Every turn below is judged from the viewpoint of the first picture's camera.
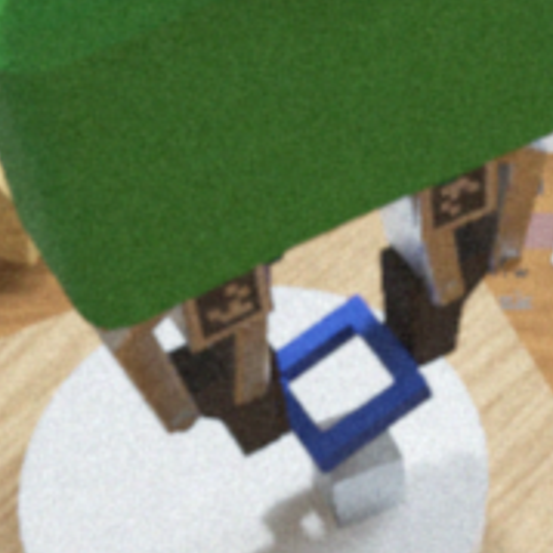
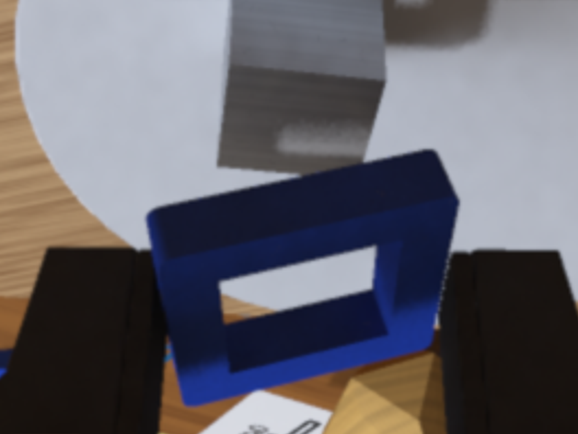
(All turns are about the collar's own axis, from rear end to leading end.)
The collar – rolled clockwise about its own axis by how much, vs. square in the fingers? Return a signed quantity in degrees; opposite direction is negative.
+0.1
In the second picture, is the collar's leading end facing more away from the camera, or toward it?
away
